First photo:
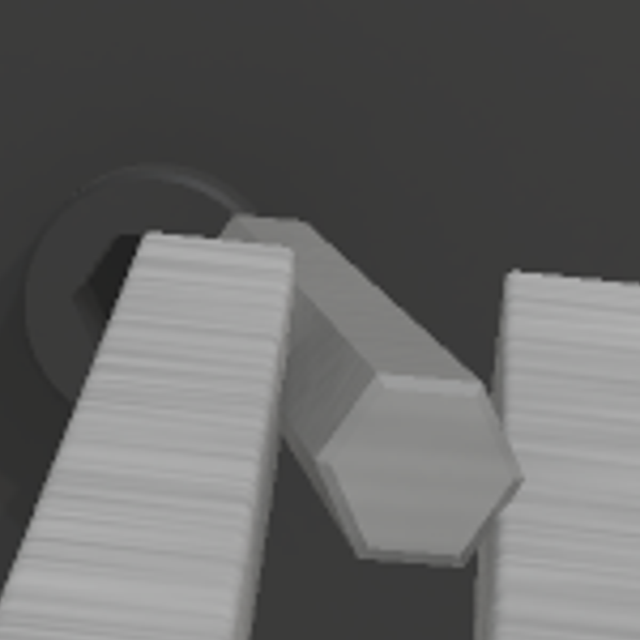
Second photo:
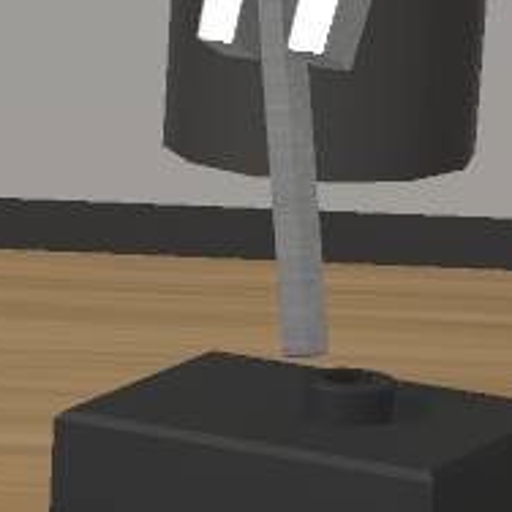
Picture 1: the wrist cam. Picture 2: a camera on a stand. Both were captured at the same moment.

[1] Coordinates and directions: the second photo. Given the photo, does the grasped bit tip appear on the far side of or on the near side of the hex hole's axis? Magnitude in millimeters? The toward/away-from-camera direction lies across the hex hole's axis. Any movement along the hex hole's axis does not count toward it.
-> 0 mm
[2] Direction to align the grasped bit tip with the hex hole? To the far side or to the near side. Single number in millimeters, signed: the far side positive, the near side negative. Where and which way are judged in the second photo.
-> 0
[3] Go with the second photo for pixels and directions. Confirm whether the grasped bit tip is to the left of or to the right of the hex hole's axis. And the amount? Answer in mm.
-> Left, 6 mm
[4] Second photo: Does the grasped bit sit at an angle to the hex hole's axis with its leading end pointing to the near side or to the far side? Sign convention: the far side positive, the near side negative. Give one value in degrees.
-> -3
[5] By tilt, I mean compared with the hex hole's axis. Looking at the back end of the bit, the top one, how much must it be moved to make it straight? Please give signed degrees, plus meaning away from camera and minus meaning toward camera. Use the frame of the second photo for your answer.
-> -3°
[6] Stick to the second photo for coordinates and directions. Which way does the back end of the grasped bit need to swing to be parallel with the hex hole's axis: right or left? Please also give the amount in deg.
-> Right, 7 deg
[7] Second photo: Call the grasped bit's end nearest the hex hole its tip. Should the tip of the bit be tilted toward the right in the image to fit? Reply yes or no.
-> no
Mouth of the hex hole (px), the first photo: (148, 304)
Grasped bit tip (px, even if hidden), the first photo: (262, 278)
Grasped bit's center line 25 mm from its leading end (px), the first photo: (315, 342)
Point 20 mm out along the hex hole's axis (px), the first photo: (109, 355)
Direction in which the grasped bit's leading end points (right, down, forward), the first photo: [-0.10, 0.01, 1.00]
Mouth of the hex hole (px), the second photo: (349, 378)
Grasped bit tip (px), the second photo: (306, 354)
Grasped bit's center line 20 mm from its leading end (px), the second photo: (295, 208)
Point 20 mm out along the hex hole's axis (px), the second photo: (358, 234)
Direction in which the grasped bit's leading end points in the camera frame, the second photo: [0.11, 0.97, 0.22]
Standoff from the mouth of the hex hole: 3 mm
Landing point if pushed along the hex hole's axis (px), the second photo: (304, 375)
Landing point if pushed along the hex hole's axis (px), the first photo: (265, 271)
